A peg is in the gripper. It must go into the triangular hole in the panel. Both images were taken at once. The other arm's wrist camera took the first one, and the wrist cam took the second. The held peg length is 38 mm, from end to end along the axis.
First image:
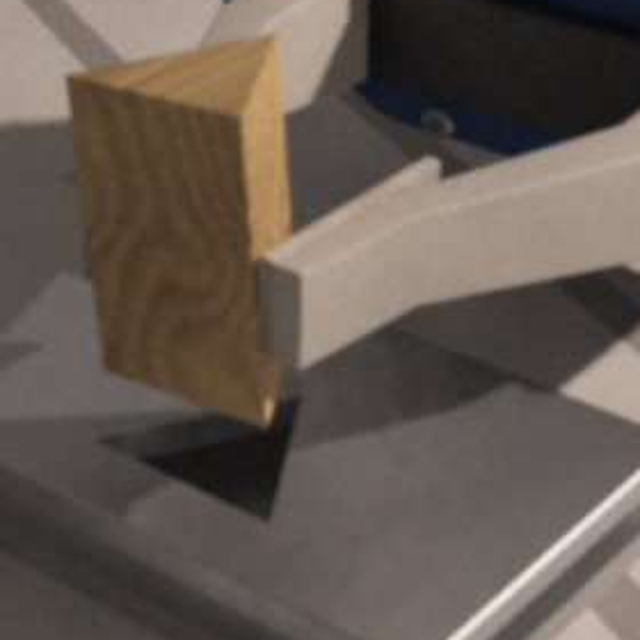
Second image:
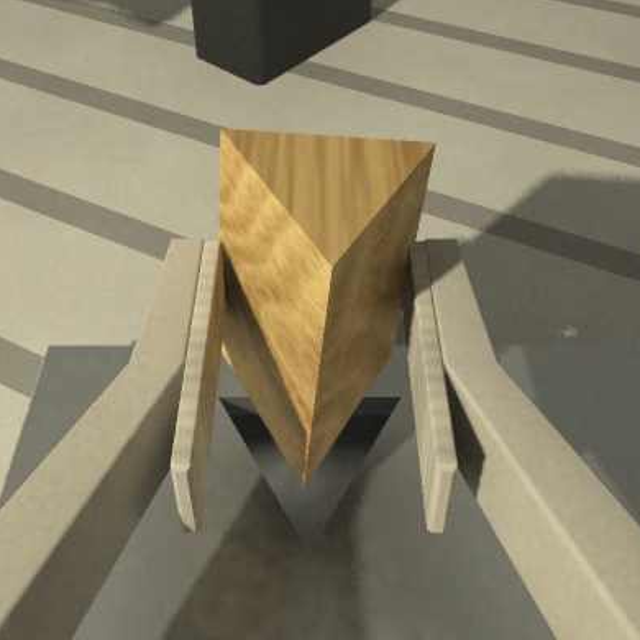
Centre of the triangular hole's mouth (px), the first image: (221, 451)
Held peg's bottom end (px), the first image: (222, 372)
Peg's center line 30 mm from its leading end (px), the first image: (200, 137)
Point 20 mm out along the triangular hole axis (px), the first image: (219, 310)
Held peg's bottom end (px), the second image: (304, 390)
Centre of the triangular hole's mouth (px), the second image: (309, 443)
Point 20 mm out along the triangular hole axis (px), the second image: (308, 353)
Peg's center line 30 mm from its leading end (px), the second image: (323, 225)
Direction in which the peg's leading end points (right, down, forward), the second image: [-0.08, 0.80, 0.60]
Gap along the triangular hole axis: 11.9 mm
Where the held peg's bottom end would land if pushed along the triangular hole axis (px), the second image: (305, 441)
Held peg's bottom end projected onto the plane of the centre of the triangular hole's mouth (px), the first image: (223, 454)
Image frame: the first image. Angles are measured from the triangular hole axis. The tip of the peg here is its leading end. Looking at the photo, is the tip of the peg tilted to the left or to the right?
To the right.
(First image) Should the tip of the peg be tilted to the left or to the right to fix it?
The tip should be tilted to the left.
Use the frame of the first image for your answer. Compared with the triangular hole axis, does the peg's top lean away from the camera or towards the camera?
Away
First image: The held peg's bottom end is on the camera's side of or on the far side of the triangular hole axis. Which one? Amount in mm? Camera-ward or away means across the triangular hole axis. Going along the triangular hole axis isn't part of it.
Camera's side, 0.7 mm
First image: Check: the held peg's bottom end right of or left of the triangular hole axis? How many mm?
Right, 0.2 mm
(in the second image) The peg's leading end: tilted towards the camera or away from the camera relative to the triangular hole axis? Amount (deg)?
0°
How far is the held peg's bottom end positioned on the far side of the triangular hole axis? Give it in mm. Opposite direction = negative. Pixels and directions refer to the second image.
0.4
